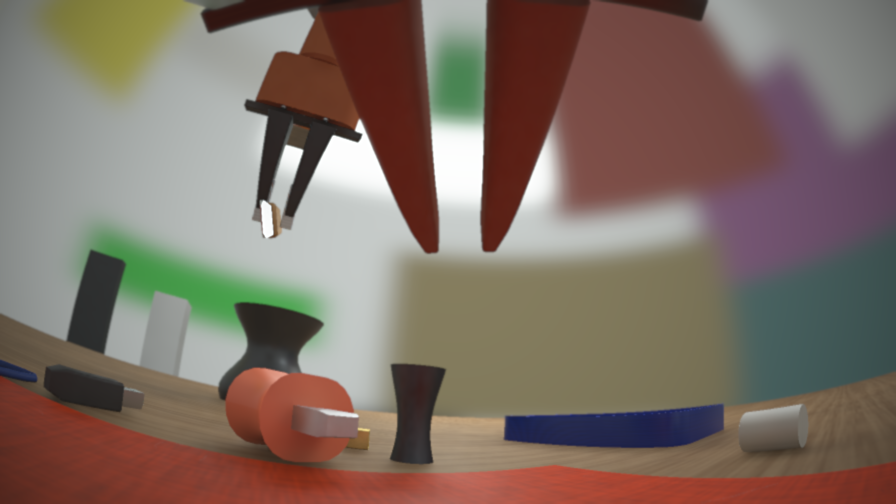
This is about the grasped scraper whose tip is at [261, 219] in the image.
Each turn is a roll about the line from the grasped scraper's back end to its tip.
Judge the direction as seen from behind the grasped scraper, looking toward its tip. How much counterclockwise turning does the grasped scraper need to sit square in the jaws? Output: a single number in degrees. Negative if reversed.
20

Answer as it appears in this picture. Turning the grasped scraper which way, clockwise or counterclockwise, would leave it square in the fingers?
Clockwise

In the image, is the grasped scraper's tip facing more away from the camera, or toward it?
Toward
